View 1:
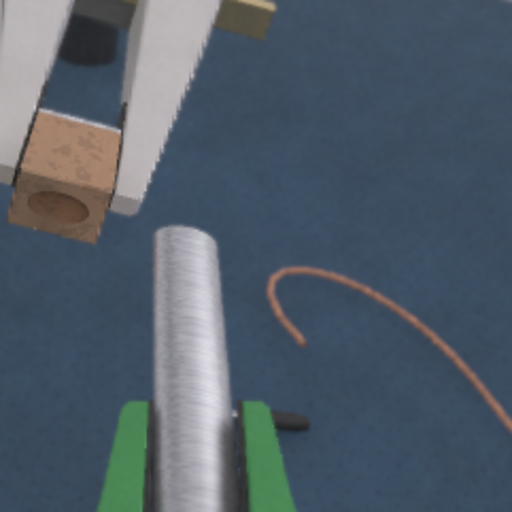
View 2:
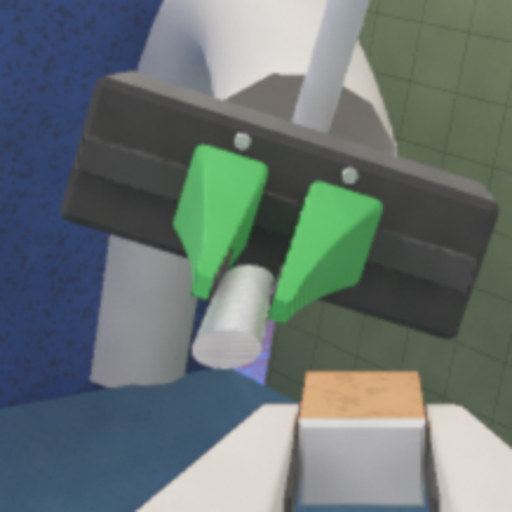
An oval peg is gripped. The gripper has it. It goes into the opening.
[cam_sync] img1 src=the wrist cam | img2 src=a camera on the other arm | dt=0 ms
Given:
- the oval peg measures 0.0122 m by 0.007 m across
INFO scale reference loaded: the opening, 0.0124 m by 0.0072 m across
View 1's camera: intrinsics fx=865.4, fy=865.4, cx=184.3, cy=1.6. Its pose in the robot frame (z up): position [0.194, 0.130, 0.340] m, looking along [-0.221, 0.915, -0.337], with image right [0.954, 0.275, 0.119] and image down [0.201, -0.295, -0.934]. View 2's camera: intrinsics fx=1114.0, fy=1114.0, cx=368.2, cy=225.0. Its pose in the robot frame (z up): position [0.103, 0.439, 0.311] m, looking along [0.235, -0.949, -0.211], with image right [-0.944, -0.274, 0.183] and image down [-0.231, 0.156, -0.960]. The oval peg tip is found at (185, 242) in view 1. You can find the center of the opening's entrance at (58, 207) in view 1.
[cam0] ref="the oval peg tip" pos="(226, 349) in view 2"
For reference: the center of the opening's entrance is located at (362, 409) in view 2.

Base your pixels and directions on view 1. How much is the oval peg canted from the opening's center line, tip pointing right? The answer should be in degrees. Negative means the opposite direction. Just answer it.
-2

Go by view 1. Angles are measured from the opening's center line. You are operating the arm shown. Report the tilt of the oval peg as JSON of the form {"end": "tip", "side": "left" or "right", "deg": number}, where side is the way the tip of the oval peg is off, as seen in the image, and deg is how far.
{"end": "tip", "side": "left", "deg": 2}

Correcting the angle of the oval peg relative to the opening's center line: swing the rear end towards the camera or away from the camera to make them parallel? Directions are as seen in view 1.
Towards

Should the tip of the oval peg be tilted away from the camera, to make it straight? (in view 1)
Yes

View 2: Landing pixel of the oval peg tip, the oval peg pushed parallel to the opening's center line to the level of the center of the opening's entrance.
(219, 367)

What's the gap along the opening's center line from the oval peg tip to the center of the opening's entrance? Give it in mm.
10.5 mm

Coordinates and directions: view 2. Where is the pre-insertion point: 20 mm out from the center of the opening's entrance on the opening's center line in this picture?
(362, 372)

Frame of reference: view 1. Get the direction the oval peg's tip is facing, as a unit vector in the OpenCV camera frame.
[-0.03, -0.42, 0.91]

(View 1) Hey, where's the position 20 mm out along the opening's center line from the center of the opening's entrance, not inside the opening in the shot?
(42, 275)

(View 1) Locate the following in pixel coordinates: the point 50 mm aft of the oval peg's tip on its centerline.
(196, 496)

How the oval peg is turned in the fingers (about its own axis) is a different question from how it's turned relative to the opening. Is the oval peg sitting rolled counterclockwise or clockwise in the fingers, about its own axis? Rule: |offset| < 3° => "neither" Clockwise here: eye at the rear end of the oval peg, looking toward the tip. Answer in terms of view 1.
Clockwise

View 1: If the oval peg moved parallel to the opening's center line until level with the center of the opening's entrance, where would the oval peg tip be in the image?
(185, 208)

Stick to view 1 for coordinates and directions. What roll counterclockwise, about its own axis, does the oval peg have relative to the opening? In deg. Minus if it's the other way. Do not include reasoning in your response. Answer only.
-2

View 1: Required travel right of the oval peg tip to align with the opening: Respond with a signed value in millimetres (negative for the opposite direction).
-24.8

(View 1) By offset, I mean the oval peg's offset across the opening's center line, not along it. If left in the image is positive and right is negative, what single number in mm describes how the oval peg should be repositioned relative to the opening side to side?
+24.8 mm

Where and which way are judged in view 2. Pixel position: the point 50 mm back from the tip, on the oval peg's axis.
(243, 293)

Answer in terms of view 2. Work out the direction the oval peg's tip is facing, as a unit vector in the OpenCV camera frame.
[0.05, 0.14, -0.99]

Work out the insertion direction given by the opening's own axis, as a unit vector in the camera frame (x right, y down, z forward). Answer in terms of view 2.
[0.00, 0.18, -0.98]
